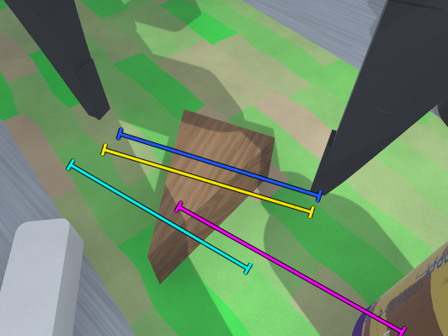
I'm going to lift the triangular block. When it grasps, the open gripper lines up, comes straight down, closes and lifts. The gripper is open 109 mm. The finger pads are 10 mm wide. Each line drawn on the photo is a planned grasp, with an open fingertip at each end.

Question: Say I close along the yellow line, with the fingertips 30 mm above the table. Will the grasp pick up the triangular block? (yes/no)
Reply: yes
